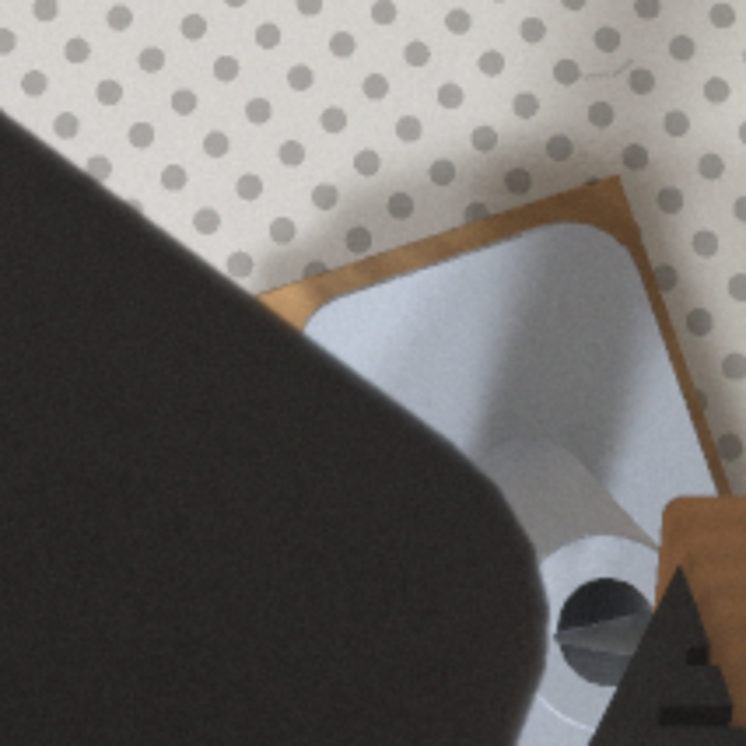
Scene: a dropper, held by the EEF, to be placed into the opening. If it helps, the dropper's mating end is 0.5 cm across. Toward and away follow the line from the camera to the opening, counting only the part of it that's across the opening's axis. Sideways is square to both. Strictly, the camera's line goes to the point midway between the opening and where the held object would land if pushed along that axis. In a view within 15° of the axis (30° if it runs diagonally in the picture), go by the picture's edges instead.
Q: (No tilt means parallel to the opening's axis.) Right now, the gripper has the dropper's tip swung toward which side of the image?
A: Left
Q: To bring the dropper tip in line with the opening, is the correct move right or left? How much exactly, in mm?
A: Right, 5 mm
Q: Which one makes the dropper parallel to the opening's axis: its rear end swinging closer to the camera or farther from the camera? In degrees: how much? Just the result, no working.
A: Farther, 13°
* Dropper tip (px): [558, 637]
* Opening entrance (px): [608, 632]
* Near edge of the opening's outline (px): [580, 585]
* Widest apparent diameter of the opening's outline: 109 px
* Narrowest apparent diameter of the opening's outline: 101 px
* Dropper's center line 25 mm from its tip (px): [623, 636]
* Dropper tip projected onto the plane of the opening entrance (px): [555, 632]
